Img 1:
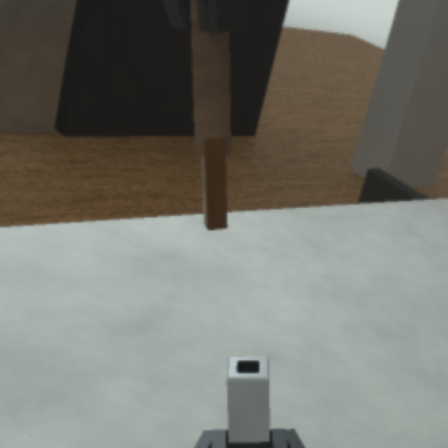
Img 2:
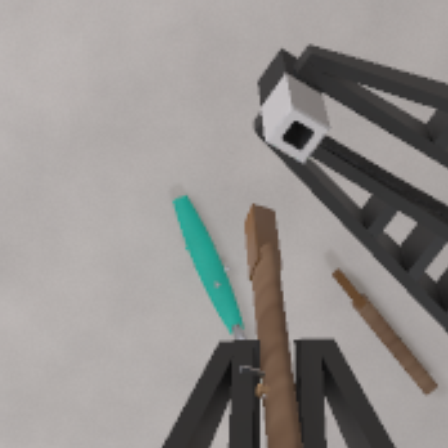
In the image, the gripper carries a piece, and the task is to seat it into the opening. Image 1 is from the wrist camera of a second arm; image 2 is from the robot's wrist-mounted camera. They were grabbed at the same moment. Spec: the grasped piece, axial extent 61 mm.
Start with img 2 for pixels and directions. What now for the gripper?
Roll the piece 14 degrees clockwise, as seen from its tail end. Shift the piece 7 mm right. Then slide it straight in.

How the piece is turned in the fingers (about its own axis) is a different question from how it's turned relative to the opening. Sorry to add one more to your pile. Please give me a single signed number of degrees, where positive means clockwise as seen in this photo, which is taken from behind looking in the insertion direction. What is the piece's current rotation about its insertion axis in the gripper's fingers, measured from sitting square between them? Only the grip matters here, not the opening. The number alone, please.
21

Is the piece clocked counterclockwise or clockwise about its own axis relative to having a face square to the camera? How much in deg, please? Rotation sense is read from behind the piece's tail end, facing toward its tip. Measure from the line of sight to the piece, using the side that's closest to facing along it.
Can't tell exactly from this view: somewhere between 44 degrees clockwise and 15 degrees clockwise. I'd look again from closer, or from another side.
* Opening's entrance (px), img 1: (248, 366)
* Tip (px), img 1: (215, 225)
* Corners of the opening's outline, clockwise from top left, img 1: (237, 361), (258, 360), (259, 372), (237, 372)
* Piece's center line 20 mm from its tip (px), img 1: (212, 112)
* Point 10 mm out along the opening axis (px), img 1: (247, 318)
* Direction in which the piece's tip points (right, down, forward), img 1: [0.01, 0.92, 0.40]
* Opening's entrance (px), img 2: (298, 135)
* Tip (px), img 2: (259, 216)
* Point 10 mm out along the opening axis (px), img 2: (303, 162)
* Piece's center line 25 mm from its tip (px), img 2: (269, 308)
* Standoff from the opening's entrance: 25 mm
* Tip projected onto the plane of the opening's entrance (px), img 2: (251, 144)
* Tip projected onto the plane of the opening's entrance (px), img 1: (219, 351)

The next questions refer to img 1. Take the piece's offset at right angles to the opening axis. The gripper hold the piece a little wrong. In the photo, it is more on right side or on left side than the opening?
Left side
